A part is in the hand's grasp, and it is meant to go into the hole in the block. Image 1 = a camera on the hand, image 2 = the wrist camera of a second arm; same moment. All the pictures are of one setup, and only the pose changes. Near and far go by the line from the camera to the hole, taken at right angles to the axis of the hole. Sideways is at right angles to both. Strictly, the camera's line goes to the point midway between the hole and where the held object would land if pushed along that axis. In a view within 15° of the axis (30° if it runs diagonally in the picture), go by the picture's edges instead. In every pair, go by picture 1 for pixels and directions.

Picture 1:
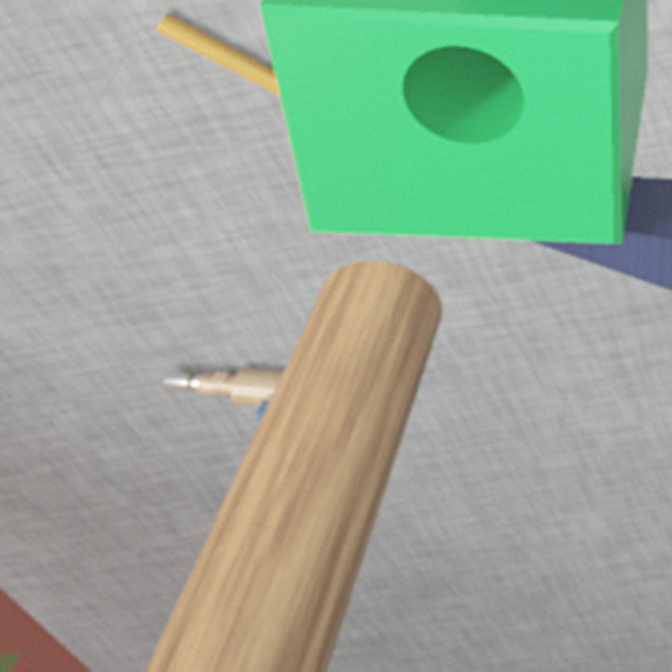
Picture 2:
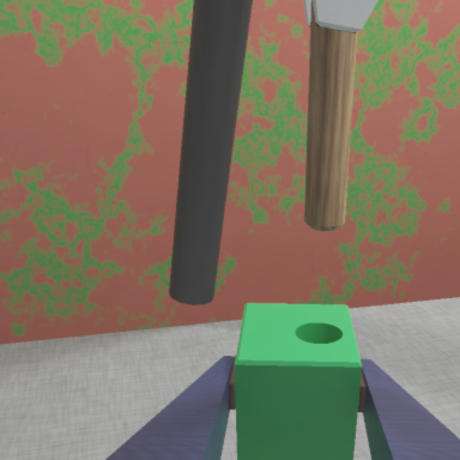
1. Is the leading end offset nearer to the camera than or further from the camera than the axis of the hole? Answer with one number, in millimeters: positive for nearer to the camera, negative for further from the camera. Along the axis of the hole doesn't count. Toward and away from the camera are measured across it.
0.0
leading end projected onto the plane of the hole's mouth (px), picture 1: (463,96)

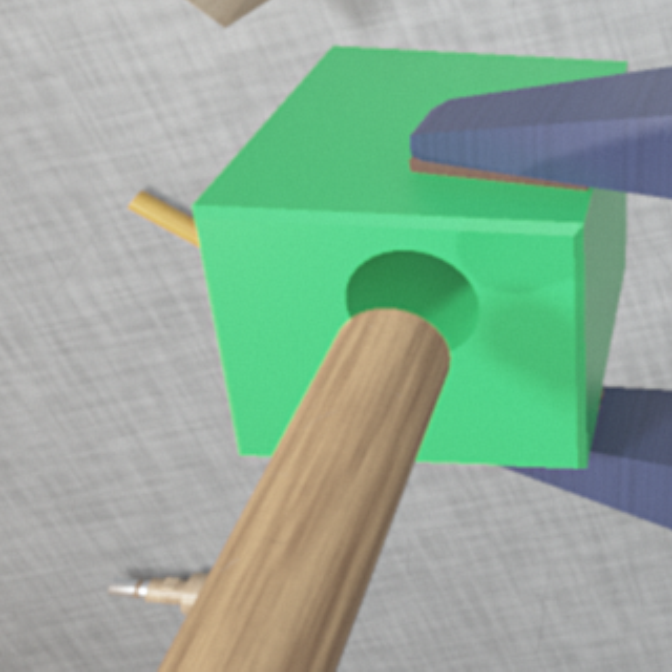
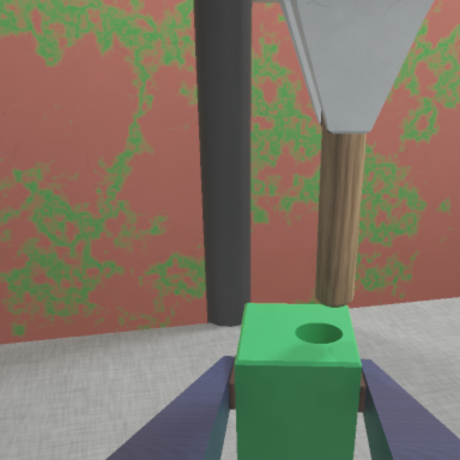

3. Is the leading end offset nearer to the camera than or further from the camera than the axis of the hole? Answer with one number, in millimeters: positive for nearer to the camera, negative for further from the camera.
4.1
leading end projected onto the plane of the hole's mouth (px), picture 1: (429,277)
